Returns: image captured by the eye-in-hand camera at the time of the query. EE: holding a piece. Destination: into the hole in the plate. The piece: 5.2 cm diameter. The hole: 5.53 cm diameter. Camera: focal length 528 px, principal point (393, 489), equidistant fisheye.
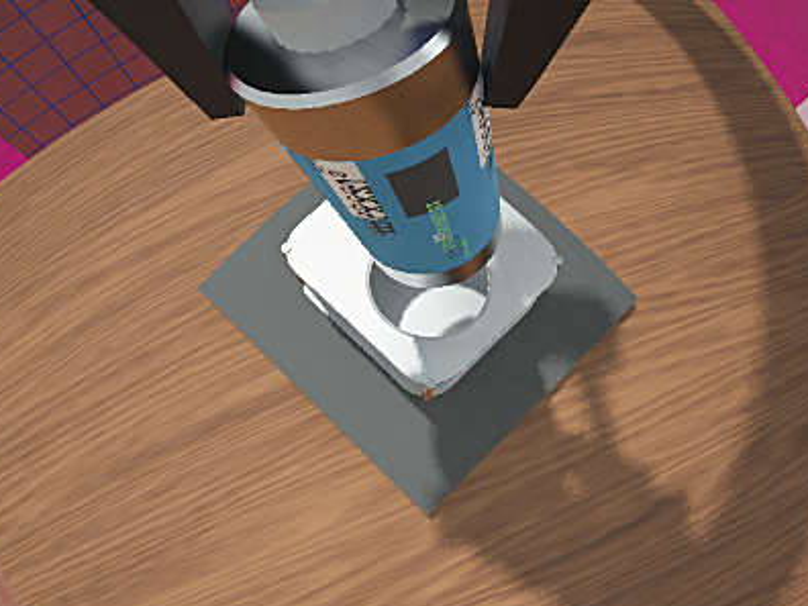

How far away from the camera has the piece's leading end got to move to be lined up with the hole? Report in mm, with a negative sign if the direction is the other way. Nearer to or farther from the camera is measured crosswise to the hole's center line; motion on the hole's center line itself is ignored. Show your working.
Bottom at (433, 227), hole at (429, 278)
Gap along the axis ≈ 46.0 mm
Pushed straight in, it lands at (428, 269)
Its miss has a component of 9.0 px away from the camera
Scale that way ≈ 1.98 px/mm
Offset = 9.0 / 1.98 = 4.5 mm
So: -4.5
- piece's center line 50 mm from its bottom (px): (404, 158)
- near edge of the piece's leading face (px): (426, 284)
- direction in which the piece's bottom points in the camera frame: [0.24, -0.04, 0.97]
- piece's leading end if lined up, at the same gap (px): (435, 238)
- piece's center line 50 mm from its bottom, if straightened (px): (442, 157)
